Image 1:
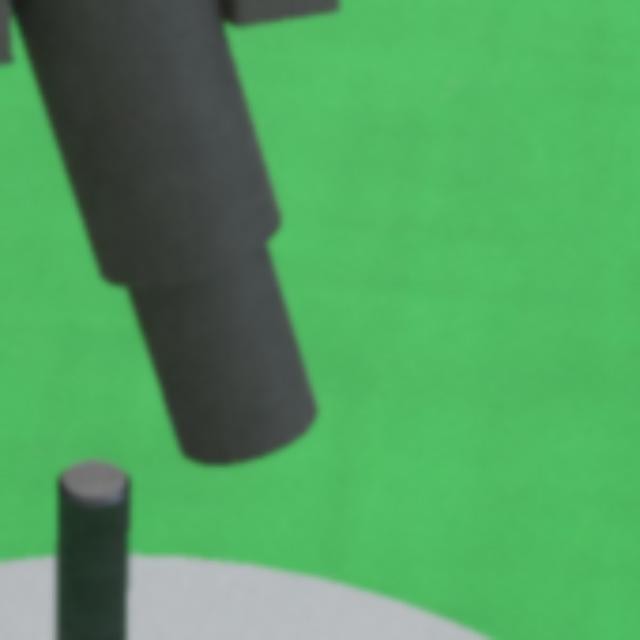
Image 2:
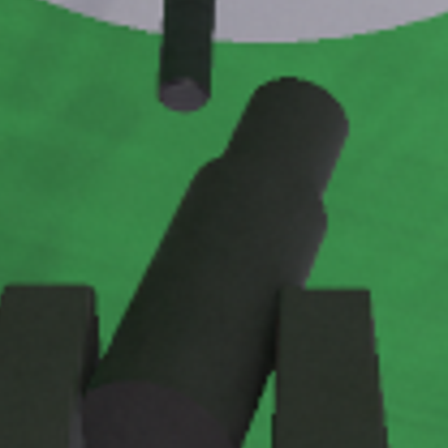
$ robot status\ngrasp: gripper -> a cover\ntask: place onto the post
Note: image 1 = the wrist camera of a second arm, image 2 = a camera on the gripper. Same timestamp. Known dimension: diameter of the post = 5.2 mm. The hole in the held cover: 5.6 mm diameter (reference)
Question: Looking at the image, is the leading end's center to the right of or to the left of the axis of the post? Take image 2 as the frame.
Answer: Right

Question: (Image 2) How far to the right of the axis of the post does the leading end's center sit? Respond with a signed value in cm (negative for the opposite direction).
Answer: 1.11

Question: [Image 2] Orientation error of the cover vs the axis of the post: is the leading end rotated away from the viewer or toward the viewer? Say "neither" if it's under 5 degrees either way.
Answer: Away

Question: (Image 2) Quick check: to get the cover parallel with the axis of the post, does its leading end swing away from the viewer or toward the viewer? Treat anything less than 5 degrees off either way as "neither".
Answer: Toward

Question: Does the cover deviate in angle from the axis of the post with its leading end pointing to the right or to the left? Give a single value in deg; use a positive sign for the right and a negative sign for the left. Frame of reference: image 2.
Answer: 14.5

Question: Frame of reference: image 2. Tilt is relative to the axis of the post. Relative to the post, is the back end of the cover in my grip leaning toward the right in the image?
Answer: No
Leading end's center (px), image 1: (249, 432)
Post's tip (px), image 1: (94, 478)
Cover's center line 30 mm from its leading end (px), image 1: (122, 30)
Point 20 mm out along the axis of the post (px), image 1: (100, 229)
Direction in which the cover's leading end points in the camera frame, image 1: [0.29, 0.85, 0.43]
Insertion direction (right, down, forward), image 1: [-0.02, 0.79, 0.61]
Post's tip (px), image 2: (183, 98)
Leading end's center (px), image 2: (298, 118)
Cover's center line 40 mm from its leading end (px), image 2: (168, 409)
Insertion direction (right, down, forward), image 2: [0.01, -0.76, 0.65]
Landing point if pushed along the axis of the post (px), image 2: (298, 103)
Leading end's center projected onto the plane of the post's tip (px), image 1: (248, 454)

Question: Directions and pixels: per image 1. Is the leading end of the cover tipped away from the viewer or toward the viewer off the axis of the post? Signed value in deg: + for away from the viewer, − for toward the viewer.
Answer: -10.2

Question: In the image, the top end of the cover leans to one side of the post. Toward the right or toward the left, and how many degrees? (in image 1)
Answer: Toward the left, 18.6°
